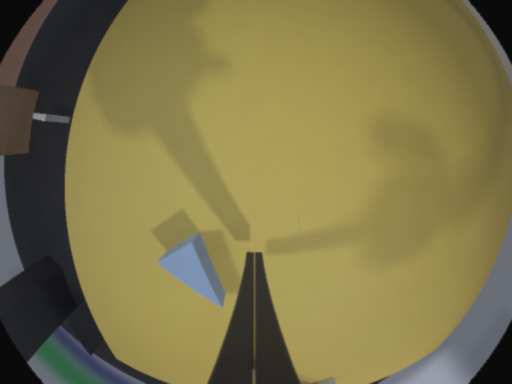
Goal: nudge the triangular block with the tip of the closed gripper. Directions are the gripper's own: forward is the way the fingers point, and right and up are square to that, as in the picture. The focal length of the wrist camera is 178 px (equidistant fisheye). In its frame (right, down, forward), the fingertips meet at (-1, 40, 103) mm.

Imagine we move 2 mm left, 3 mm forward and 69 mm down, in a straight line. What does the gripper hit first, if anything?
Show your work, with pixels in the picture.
Path of the gripper's tip: (254, 258) to (252, 322)
Height above the table: 12 mm to 9 mm
Nothing is in the way.
Answer: Nothing
